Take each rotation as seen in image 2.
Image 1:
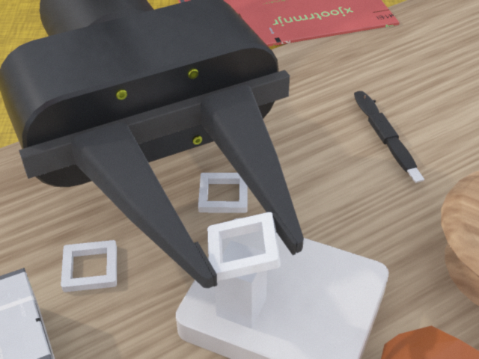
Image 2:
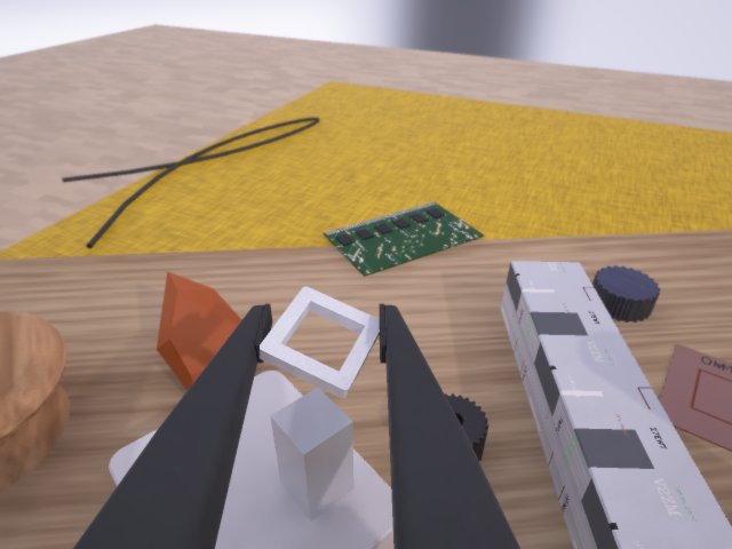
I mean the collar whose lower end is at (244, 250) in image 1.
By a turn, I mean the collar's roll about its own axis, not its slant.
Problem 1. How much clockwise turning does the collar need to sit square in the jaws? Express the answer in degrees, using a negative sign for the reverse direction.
-23.2
